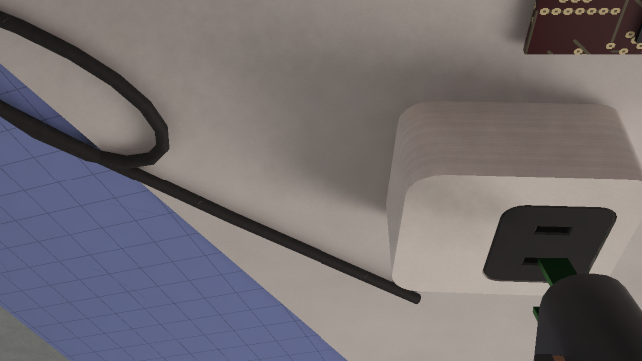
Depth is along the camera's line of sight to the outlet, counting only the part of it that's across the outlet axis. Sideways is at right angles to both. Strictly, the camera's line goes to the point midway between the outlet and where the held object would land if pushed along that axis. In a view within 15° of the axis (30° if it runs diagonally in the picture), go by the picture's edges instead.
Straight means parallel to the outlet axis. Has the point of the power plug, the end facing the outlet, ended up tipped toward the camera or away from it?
Away from it
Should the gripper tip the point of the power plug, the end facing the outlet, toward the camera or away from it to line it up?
Toward the camera
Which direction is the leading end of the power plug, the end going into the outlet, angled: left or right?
left
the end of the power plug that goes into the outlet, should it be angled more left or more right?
right
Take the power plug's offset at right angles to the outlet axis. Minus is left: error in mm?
-1.4 mm
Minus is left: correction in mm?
1.4 mm
